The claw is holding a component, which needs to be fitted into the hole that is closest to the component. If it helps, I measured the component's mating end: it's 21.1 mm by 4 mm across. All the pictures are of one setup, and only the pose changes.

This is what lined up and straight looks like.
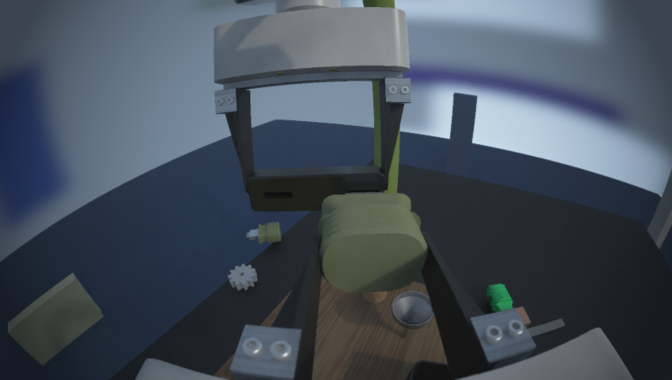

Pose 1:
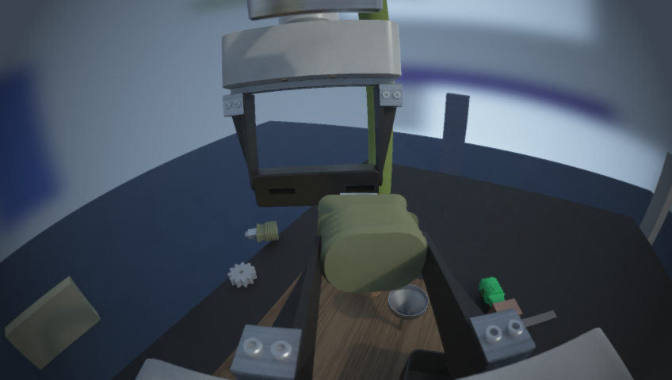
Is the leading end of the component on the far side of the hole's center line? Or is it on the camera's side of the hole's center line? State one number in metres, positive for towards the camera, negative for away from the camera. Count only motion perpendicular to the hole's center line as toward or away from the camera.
0.004
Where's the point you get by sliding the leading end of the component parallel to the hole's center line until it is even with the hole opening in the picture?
(355, 184)

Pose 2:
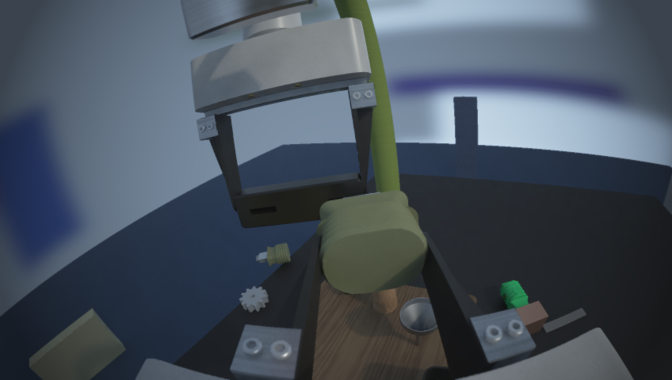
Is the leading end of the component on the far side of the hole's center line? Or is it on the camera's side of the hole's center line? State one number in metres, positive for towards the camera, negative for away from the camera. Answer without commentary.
0.003
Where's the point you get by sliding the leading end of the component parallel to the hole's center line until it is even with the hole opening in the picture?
(360, 195)

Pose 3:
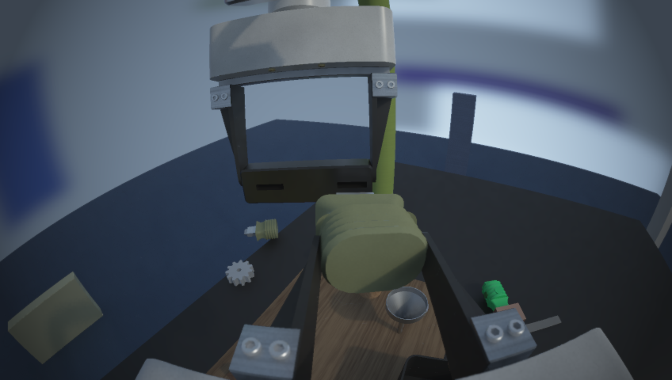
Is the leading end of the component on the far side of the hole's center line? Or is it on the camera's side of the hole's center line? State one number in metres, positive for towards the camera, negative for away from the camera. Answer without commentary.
-0.003
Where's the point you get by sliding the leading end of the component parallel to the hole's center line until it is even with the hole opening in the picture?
(352, 188)

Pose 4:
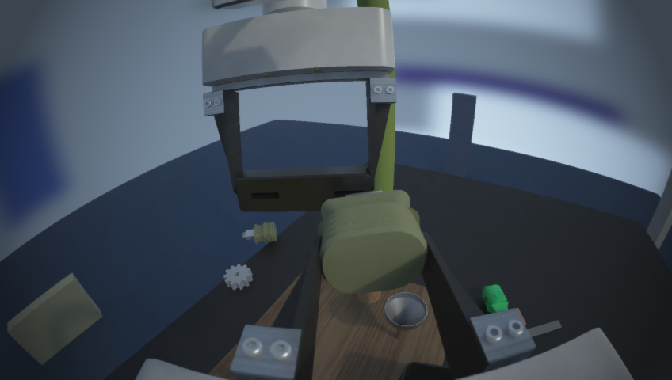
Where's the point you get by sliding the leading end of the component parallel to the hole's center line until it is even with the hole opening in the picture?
(363, 193)

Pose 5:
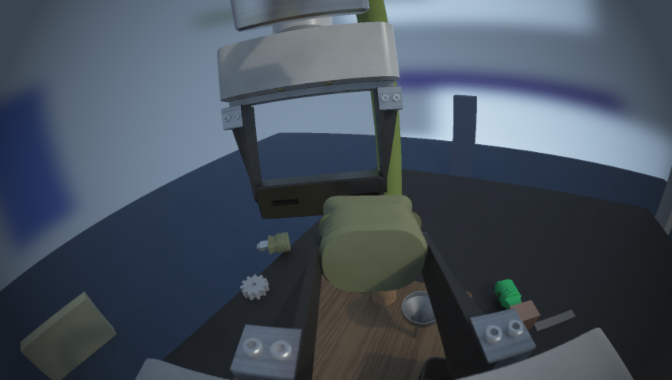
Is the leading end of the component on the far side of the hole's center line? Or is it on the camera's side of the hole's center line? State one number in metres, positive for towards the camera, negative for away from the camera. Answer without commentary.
0.004
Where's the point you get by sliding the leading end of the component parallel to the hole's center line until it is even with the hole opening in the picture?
(364, 191)
